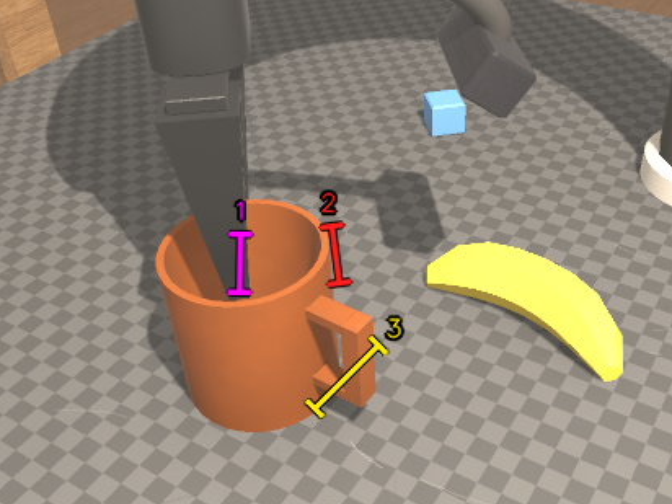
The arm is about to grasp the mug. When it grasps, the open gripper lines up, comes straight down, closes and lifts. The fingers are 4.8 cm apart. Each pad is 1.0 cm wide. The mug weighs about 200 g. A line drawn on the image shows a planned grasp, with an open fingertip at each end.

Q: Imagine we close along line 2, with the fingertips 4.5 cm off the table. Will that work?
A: No.
